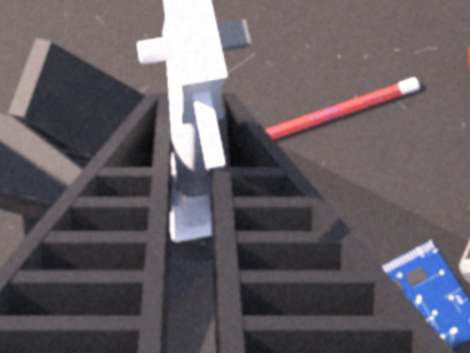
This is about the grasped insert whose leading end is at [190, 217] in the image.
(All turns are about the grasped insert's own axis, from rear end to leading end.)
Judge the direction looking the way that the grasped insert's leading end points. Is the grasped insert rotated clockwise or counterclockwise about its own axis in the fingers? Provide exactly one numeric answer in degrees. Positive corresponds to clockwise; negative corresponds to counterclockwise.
-10
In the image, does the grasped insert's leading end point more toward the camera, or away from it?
Away
